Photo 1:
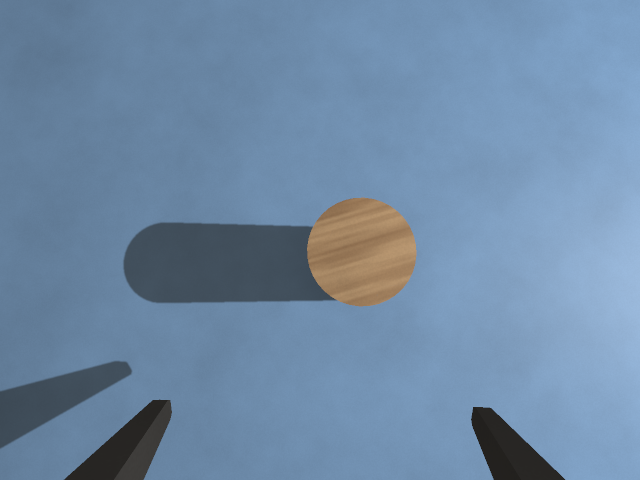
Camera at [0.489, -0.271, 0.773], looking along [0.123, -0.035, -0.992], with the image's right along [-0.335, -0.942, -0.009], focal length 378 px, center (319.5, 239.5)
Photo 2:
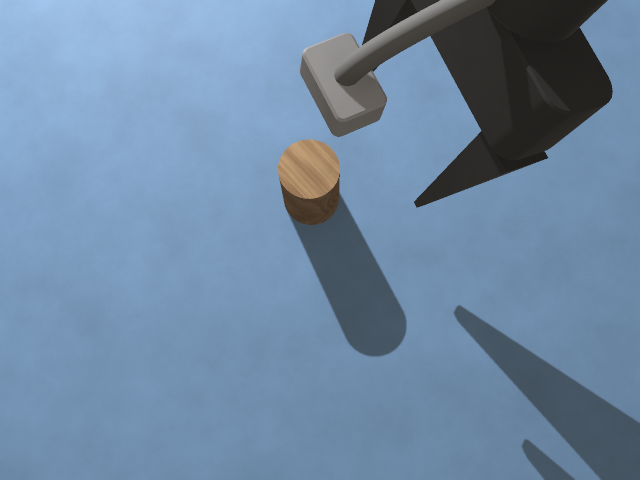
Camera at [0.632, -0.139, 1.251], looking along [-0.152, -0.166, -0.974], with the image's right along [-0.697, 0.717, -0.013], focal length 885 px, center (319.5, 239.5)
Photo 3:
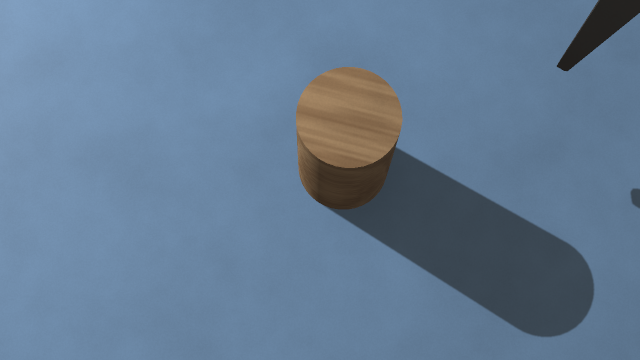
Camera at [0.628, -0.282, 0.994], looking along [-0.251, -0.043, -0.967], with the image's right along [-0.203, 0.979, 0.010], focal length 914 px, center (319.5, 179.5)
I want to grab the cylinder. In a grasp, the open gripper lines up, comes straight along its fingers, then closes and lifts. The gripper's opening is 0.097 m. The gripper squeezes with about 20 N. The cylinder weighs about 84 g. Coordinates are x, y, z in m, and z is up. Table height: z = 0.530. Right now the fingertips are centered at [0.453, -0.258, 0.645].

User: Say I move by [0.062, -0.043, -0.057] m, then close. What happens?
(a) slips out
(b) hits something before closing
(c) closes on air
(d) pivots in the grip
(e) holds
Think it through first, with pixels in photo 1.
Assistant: Open fingertips: [263, 217] and [459, 221]
Their height above the table: 0.058 m
Way in: clear.
The fingers overlap it by 0.027 m from their tips.
Width at the pads: 0.046 m
Once gripped, the pads press on it head-on.
Weight: about 84 g
Center of mass: [354, 258]
The pads can hold that.
Answer: e

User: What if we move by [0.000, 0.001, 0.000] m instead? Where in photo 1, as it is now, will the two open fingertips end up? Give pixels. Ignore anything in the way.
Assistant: [169, 406] and [470, 413]
